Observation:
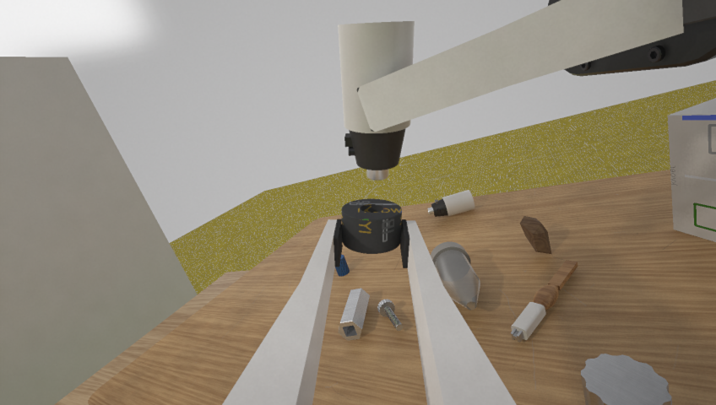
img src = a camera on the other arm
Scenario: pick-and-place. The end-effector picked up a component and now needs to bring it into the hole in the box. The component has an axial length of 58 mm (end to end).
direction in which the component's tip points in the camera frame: [0.04, 0.88, 0.48]
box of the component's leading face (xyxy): [367, 171, 388, 180]
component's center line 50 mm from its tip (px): [376, 49]
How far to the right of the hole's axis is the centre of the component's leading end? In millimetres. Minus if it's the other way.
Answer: +2
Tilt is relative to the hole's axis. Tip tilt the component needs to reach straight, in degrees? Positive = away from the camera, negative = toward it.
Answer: -9°
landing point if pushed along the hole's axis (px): [377, 208]
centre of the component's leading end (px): [377, 175]
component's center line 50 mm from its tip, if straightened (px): [379, 50]
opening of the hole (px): [371, 208]
